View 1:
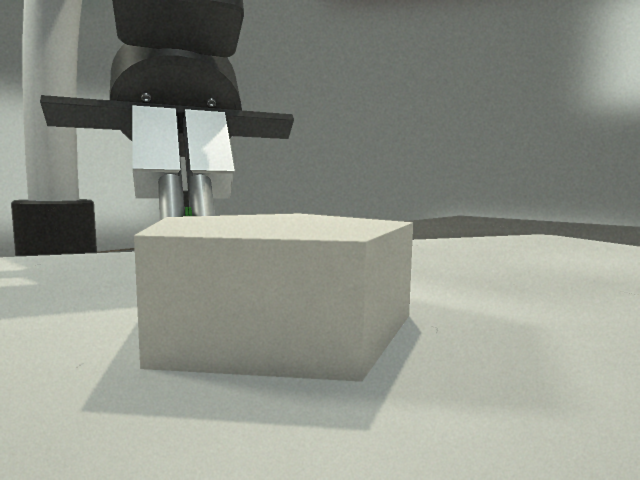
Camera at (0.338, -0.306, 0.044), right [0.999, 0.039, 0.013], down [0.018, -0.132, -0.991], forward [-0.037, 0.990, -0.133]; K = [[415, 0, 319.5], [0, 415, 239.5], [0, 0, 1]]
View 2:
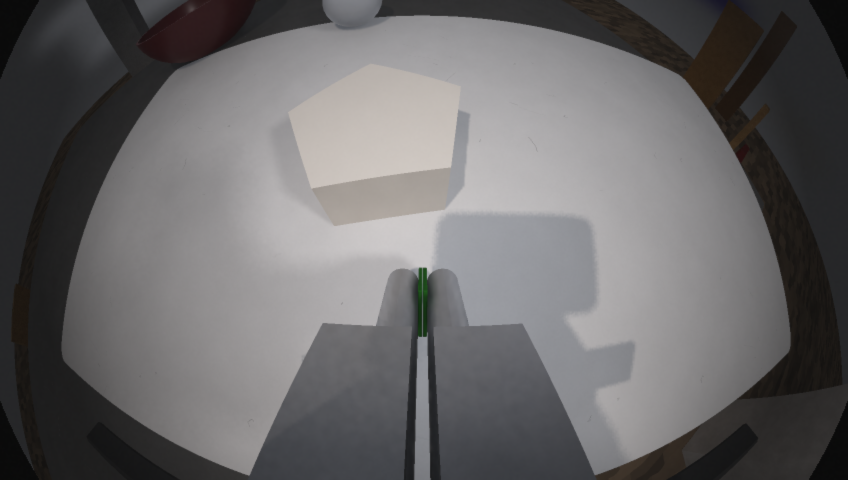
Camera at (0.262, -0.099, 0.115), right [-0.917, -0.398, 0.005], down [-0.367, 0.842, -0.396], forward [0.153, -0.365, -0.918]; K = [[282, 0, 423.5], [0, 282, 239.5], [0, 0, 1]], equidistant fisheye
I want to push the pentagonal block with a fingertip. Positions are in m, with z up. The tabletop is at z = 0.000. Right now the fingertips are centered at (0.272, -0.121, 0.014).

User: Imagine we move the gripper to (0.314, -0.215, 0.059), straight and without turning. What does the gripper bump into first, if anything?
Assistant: The pentagonal block
